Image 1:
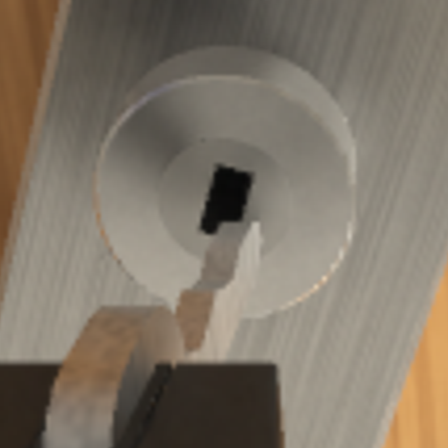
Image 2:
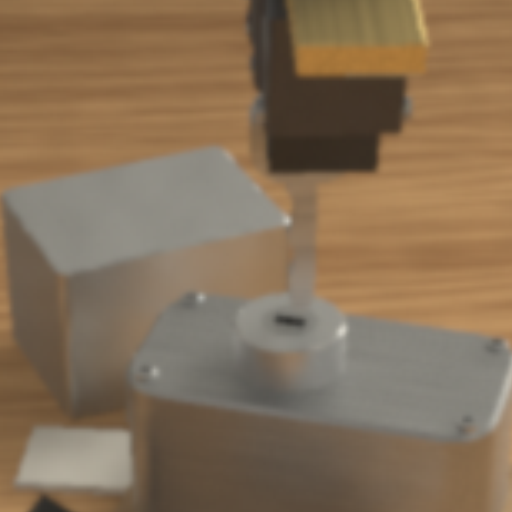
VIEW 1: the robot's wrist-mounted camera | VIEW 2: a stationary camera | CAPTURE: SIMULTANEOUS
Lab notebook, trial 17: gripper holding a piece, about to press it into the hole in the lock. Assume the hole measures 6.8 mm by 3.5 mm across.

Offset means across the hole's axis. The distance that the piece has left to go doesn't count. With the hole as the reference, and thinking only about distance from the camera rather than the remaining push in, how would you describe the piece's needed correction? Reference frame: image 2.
Closer to the camera
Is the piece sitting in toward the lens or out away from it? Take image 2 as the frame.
out
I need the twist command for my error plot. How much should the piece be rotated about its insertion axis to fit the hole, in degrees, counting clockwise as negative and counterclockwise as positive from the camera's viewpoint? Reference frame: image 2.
-20°
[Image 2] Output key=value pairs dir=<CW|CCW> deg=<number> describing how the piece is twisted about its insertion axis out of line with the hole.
dir=CCW deg=20
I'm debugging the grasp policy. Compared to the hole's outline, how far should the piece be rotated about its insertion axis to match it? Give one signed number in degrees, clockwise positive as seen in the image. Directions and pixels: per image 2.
20°
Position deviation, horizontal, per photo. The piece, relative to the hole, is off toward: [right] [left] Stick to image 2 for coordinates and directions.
Right
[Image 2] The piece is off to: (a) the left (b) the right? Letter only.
b
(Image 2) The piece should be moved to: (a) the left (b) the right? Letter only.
a
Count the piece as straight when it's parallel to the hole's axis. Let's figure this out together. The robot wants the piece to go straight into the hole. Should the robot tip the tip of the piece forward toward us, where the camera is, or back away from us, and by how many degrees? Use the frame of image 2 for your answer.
Forward toward us, 6 degrees.
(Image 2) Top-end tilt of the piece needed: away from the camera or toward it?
The top end needs tilting 6° away from the camera.
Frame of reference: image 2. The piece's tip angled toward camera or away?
away
